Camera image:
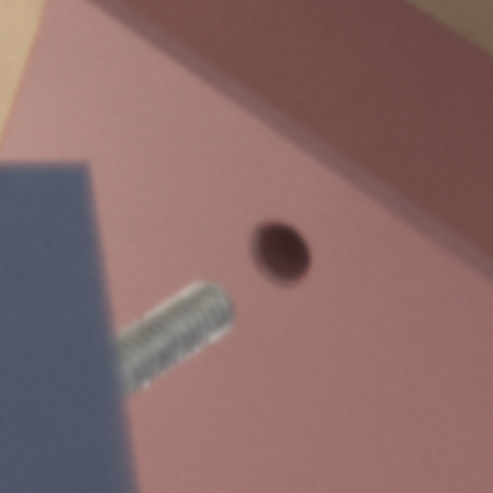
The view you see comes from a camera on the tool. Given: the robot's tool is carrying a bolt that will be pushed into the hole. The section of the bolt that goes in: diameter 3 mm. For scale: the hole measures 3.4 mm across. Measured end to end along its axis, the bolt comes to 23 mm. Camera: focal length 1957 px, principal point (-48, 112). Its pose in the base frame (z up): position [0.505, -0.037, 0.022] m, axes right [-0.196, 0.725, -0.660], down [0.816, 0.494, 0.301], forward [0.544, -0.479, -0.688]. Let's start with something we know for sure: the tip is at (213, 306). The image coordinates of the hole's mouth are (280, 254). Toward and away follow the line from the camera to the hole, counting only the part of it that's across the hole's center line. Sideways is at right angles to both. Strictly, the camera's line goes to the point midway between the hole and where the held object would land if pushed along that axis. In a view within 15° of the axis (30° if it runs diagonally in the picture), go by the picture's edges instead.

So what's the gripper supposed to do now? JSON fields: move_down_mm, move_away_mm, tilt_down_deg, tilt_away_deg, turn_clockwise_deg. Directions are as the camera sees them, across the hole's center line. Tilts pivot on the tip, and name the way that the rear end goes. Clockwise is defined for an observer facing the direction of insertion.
{"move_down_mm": -0.4, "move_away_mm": 0.4, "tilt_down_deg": 0, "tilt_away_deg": 0, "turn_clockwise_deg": 0}

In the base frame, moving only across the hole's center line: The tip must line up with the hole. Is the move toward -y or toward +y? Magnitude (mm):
0.5 mm -y

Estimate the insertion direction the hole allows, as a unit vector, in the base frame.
[0.00, 0.00, -1.00]

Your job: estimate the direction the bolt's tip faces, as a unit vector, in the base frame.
[0.00, 0.00, -1.00]

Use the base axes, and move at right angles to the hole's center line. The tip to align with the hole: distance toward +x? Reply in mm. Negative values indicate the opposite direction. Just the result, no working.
0.1

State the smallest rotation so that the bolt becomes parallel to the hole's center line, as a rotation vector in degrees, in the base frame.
[0, 0, 0]
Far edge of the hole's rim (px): (260, 266)
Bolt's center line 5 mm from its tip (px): (156, 343)
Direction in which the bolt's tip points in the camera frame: [0.66, -0.30, 0.69]
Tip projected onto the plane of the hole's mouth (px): (289, 256)
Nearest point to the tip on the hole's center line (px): (204, 303)
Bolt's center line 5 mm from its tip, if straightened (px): (156, 343)
